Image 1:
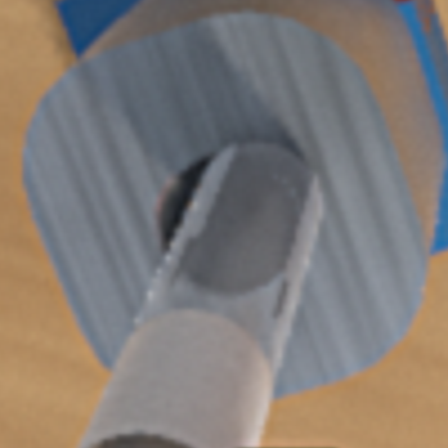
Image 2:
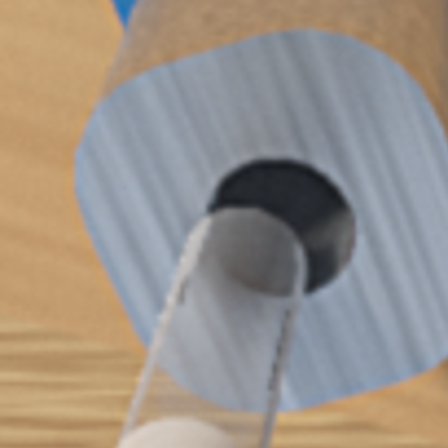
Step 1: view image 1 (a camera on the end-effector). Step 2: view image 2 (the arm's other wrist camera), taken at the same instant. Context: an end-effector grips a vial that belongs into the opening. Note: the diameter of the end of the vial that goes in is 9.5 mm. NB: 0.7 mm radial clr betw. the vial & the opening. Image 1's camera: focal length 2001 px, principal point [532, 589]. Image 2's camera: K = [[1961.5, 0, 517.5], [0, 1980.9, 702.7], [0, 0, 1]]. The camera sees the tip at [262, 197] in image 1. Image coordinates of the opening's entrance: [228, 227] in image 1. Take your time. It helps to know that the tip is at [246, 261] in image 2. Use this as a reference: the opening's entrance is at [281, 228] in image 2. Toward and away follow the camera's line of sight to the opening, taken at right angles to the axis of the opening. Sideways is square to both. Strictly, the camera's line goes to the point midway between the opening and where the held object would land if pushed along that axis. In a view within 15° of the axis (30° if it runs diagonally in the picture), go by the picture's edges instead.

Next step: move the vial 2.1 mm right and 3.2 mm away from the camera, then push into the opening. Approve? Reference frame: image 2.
Not yet. That move goes the wrong way. Tilt the vial's rear end 4° away from the camera, pivoting on its tip. Shift the vial 2.1 mm right and 3.2 mm towards the camera. Then push it straight in.
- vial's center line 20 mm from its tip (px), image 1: [227, 293]
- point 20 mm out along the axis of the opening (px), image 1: [188, 306]
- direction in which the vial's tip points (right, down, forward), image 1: [0.00, -0.50, 0.87]
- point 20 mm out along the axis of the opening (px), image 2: [254, 362]
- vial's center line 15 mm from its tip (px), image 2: [223, 347]
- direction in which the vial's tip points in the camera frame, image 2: [0.00, -0.59, 0.81]
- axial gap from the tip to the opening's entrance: 0.5 mm
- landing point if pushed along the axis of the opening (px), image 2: [247, 258]
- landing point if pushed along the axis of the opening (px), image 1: [263, 195]
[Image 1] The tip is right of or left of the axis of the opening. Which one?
right
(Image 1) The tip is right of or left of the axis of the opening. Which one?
right
